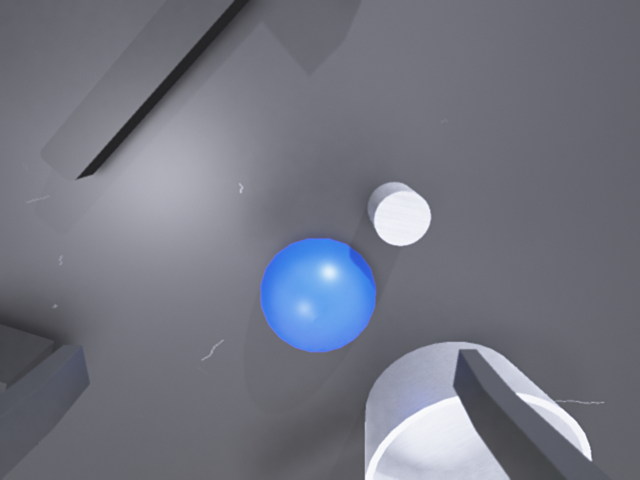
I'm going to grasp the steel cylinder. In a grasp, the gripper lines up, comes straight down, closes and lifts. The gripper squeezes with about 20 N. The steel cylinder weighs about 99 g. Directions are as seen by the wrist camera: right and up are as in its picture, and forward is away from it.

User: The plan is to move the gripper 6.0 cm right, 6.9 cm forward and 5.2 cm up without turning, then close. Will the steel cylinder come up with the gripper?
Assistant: Yes

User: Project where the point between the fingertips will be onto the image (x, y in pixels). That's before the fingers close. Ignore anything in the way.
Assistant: (416, 208)

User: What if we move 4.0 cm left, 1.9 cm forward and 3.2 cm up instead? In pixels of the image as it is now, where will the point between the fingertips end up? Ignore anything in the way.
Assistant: (165, 256)

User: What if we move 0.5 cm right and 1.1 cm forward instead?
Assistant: (291, 355)

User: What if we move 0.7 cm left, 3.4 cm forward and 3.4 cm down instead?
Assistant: (266, 425)

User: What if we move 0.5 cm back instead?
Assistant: (271, 373)

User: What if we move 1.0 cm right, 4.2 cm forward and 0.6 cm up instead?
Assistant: (309, 317)

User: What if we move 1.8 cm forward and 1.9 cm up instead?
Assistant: (279, 292)

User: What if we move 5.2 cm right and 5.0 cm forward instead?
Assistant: (409, 327)

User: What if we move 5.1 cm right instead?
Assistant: (444, 366)
